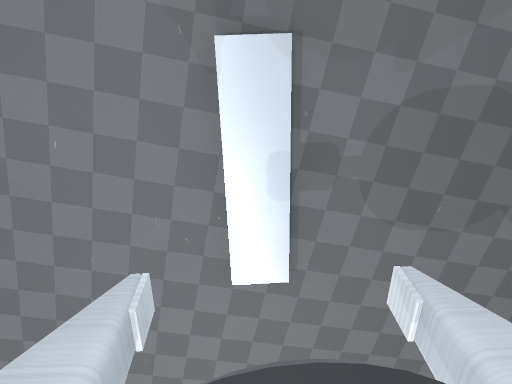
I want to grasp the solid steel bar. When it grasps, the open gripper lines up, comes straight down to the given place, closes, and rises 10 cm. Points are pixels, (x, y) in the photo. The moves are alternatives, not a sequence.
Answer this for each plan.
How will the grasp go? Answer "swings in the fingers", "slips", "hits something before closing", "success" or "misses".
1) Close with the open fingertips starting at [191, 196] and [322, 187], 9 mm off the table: success
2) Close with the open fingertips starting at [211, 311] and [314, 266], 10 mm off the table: slips
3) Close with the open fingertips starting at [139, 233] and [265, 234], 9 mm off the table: hits something before closing
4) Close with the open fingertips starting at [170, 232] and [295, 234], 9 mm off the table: swings in the fingers
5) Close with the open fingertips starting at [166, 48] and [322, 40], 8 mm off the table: swings in the fingers
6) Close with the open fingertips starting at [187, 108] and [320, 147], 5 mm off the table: swings in the fingers
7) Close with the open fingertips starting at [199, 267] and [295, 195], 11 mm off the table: hits something before closing
